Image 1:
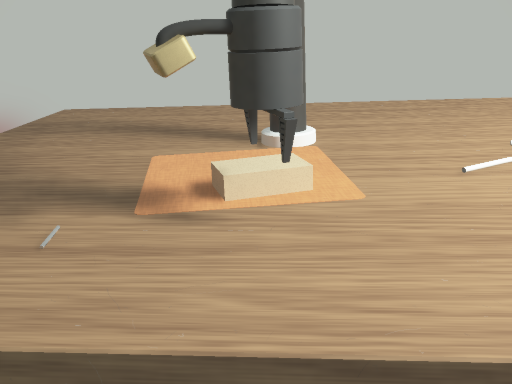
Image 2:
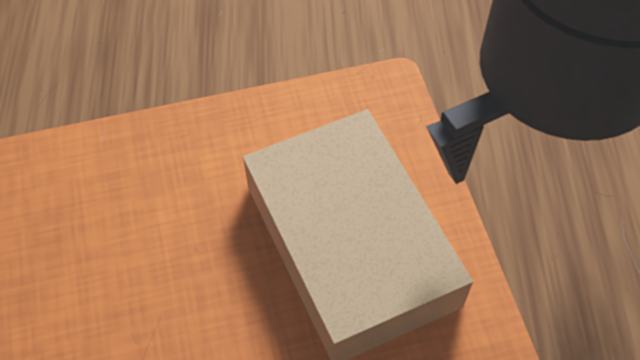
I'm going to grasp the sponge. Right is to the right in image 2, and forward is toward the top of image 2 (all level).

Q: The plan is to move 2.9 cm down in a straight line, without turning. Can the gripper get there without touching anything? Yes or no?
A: Yes
